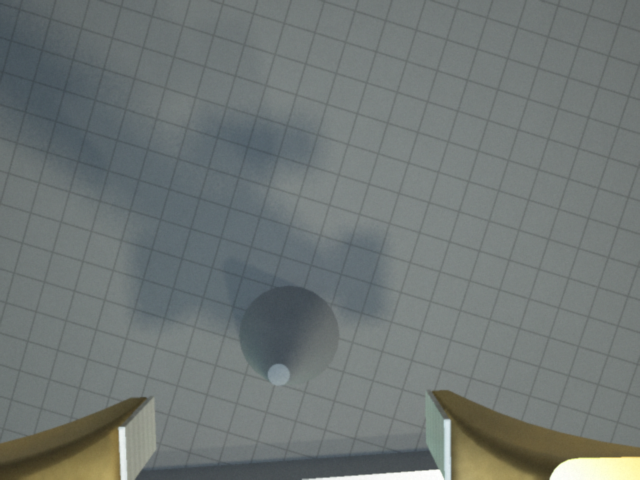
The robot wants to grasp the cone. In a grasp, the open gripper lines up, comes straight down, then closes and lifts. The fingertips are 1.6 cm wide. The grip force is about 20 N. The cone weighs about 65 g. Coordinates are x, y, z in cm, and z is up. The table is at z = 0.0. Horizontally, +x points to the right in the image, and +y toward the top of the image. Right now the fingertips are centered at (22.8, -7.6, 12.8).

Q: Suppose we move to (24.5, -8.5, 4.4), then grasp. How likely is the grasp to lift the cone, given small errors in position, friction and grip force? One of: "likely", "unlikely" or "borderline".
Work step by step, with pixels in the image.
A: Open fingertips: (253, 361) and (416, 357)
Their height above the table: 4.4 cm
Way in: clear.
The fingers overlap it by 2.1 cm from their tips.
Width at the pads: 2.4 cm
Once gripped, the pads press on it about 20° from head-on.
Weight: about 65 g
Center of mass: (286, 344), 0.1 cm horizontally from the middle of where it's gripped
The pads can hold that.
Answer: likely

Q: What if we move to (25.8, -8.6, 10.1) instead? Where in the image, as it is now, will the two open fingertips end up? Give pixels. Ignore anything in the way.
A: (267, 416) and (489, 411)

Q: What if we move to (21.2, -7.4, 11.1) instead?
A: (126, 395) and (365, 389)

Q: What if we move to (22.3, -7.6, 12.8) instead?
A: (139, 422) and (409, 416)

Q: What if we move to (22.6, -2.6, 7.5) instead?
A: (196, 244) and (389, 240)

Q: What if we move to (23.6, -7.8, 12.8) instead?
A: (181, 430) and (451, 424)

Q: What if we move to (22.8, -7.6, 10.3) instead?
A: (182, 390) and (408, 384)

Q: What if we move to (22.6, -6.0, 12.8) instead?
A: (148, 369) and (419, 363)

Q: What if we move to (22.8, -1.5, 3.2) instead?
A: (224, 218) and (380, 214)
